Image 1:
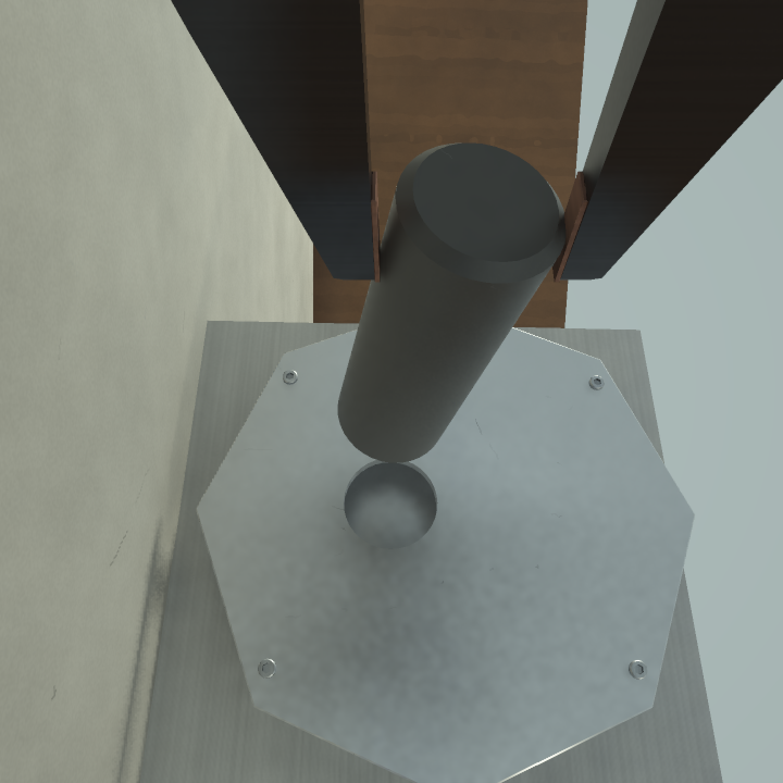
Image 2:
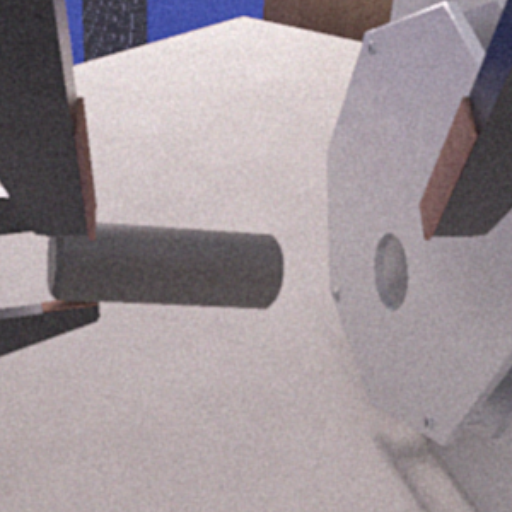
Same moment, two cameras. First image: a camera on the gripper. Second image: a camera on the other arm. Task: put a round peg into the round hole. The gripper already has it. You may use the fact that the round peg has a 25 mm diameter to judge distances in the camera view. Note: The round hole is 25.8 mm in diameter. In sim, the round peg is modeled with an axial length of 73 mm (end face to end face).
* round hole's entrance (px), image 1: x=390, y=502
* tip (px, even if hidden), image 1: x=390, y=414
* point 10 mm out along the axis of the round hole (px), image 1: x=391, y=490
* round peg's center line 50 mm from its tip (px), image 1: x=444, y=294
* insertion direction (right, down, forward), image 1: [-0.04, 0.45, 0.89]
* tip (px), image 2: x=272, y=272
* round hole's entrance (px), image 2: x=390, y=272
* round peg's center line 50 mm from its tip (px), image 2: x=124, y=263
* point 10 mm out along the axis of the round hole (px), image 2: x=362, y=274
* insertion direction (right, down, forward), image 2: [0.98, -0.11, 0.18]
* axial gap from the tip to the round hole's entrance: 37.8 mm
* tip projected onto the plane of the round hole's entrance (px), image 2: x=378, y=262
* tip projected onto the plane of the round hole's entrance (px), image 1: x=386, y=470
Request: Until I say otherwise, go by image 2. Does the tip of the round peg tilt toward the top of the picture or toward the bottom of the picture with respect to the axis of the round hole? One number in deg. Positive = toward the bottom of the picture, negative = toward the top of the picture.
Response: +8
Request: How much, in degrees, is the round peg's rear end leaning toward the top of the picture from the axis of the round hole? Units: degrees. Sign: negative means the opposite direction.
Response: +8
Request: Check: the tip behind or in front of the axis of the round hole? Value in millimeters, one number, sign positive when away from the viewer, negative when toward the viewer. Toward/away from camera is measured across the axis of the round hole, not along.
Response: +8.6
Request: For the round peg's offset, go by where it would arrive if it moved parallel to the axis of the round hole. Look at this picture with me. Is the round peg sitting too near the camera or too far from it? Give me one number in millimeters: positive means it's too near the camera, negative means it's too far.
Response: -8.6 mm
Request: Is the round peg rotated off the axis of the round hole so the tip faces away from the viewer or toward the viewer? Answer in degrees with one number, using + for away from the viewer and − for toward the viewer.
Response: +4
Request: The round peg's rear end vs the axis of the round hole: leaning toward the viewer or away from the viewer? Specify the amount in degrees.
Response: toward, 4 degrees
